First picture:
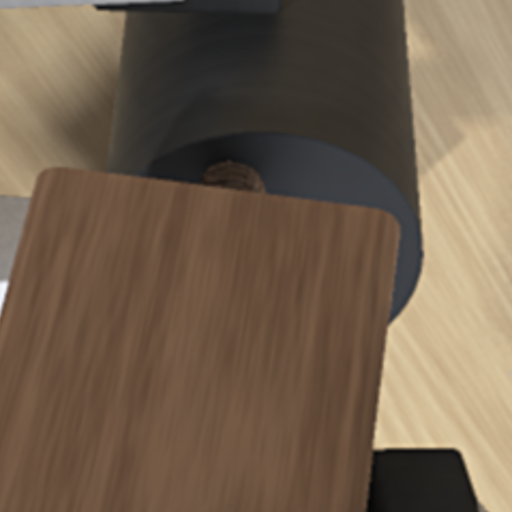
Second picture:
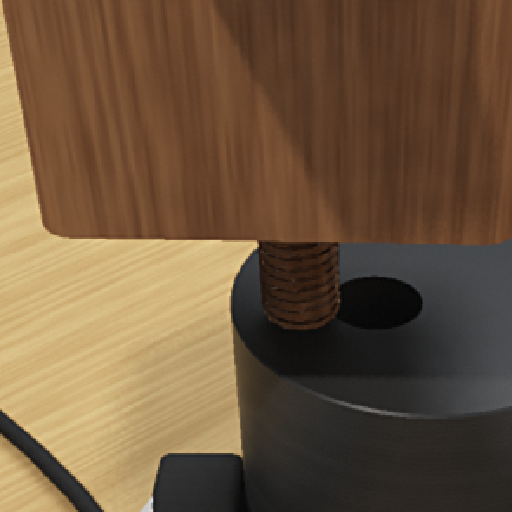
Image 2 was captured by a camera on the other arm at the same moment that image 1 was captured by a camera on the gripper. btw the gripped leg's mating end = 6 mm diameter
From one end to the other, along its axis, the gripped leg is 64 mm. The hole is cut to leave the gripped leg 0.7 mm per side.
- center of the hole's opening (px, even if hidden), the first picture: [248, 229]
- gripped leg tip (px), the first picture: [232, 186]
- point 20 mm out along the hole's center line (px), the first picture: [243, 389]
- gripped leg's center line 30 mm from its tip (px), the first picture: [184, 439]
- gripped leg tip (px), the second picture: [301, 306]
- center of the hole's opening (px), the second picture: [375, 302]
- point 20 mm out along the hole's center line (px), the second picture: [377, 56]
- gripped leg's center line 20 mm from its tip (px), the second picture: [290, 68]
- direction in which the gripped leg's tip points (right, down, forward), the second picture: [-0.05, 0.70, 0.71]
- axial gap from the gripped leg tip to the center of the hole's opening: 0.8 mm
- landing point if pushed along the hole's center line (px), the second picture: [301, 315]
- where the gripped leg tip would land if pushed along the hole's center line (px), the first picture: [232, 180]
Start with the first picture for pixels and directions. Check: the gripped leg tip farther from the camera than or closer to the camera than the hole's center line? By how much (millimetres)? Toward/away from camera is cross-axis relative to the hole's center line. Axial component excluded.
closer, 5.7 mm
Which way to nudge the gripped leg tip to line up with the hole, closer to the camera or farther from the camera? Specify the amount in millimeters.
farther, 5.7 mm
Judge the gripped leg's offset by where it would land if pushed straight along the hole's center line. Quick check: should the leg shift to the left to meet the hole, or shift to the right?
It should shift to the right.
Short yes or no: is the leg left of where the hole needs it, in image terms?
Yes
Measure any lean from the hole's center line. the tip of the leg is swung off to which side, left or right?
right
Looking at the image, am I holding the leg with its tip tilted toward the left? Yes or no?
No
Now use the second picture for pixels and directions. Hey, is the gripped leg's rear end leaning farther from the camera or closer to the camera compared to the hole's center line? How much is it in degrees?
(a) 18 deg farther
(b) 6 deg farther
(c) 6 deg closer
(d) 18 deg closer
c
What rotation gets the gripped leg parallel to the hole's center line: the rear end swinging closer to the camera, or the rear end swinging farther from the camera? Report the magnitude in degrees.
farther, 6 deg
